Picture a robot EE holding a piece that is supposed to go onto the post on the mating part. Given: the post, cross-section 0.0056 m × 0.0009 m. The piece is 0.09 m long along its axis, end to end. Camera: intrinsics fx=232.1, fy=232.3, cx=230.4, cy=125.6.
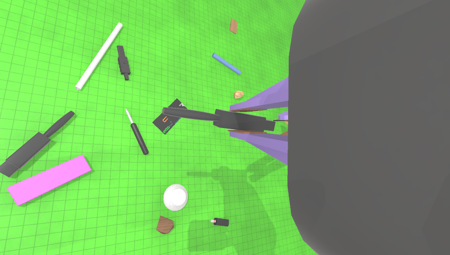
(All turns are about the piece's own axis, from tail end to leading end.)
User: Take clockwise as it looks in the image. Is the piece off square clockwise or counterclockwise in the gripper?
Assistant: clockwise
